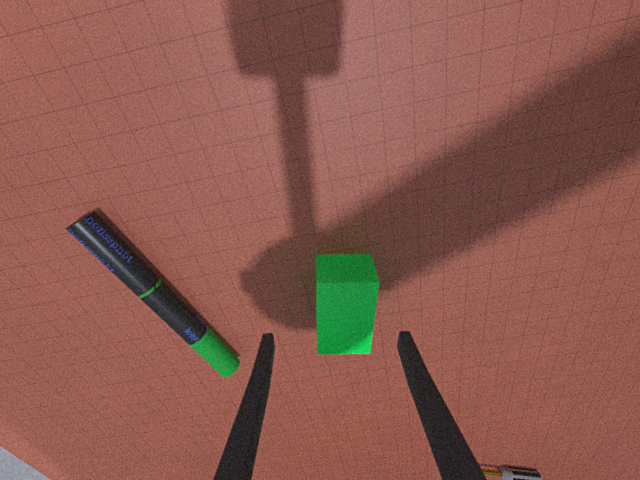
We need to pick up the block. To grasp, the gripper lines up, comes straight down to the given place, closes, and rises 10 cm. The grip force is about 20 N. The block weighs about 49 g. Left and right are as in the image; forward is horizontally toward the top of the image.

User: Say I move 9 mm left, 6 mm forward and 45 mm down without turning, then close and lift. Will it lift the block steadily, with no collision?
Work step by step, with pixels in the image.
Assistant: Open fingertips: (265, 274) and (366, 273)
Their height above the table: 11 mm
Way in: a finger hits the block at (379, 283).
Answer: No
